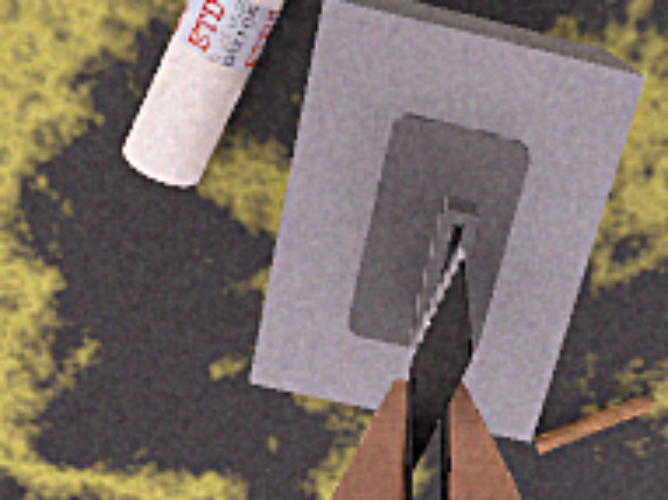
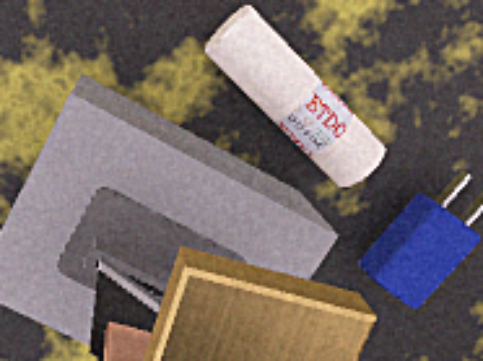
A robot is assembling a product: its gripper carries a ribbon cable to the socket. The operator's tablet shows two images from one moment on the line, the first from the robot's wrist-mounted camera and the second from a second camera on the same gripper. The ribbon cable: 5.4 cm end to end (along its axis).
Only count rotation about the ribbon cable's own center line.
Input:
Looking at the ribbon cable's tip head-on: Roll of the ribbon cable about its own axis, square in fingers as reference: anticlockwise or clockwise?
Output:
anticlockwise
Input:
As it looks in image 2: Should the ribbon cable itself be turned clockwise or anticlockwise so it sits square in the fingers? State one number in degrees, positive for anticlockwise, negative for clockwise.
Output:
23
